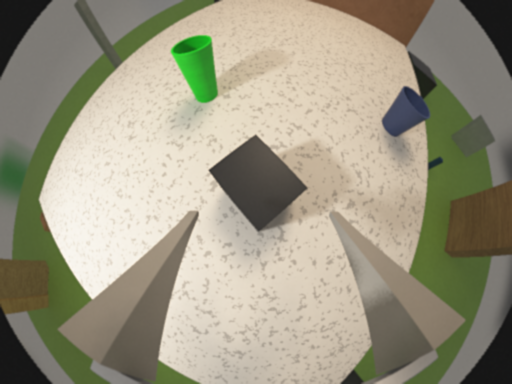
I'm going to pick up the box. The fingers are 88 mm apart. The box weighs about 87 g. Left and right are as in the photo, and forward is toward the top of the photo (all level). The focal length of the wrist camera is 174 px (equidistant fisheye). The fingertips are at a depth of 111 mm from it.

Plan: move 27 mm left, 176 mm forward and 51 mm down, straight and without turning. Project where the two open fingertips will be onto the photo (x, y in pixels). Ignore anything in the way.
(208, 86) and (273, 84)

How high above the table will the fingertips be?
66 mm

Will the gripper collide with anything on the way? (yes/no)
no
